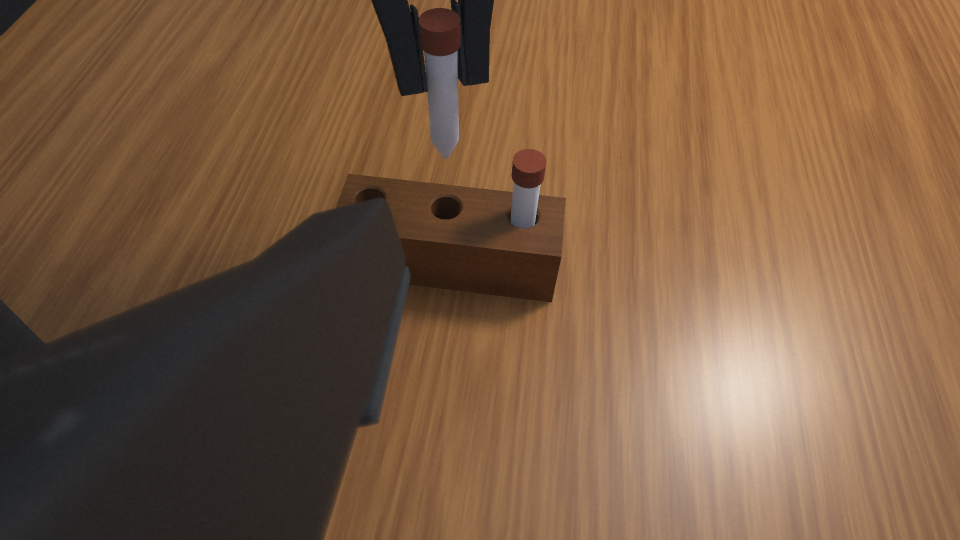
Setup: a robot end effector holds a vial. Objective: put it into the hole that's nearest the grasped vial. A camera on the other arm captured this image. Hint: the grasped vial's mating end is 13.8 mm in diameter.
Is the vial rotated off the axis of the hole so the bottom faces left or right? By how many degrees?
0.0 degrees
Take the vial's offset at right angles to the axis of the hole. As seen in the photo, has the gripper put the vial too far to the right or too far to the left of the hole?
It has put it too far to the right.
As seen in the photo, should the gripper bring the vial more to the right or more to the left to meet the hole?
It should bring it more to the left.
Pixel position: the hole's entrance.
(445, 206)
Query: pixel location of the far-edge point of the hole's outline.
(445, 195)
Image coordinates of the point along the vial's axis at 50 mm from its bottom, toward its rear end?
(441, 72)
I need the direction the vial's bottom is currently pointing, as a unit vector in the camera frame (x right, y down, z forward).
[-0.01, 0.56, 0.83]
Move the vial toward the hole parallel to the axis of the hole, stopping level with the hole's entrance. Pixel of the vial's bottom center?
(448, 206)
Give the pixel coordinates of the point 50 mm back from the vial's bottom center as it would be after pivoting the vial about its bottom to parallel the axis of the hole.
(441, 72)
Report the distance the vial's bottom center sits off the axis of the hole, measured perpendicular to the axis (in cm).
0.14 cm
